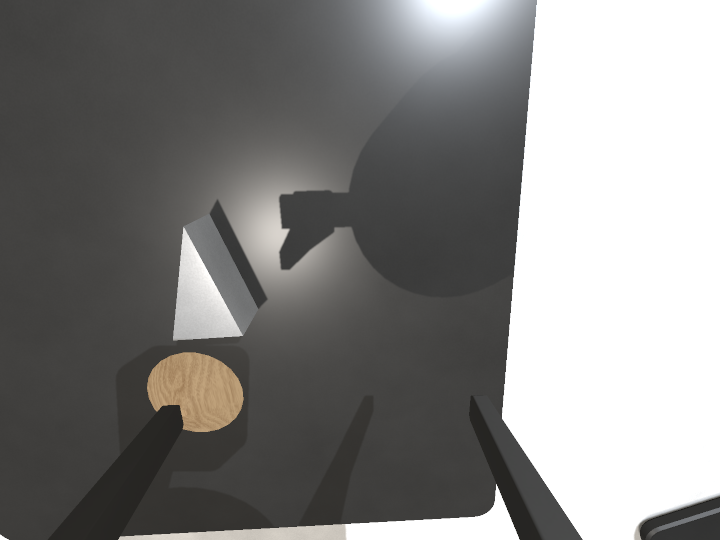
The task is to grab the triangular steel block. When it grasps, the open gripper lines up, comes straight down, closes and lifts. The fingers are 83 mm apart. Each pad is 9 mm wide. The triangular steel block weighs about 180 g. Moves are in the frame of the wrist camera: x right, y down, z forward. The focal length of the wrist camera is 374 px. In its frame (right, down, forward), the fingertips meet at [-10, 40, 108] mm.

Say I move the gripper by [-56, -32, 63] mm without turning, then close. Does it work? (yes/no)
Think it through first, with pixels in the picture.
Open fingertips: [124, 292] and [306, 286]
Their height above the table: 17 mm
Way in: clear.
The fingers overlap it by 11 mm from their tips.
Width at the pads: 21 mm
Once gripped, the pads press on it about 15° from head-on.
Weight: about 180 g
Center of mass: [212, 291], 2 mm horizontally from the middle of where it's gripped
The pads can hold that.
Answer: yes

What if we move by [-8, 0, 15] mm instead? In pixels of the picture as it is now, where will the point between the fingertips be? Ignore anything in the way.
[304, 393]

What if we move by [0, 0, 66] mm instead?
[339, 356]

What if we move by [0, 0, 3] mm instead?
[327, 405]

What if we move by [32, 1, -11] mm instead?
[447, 429]
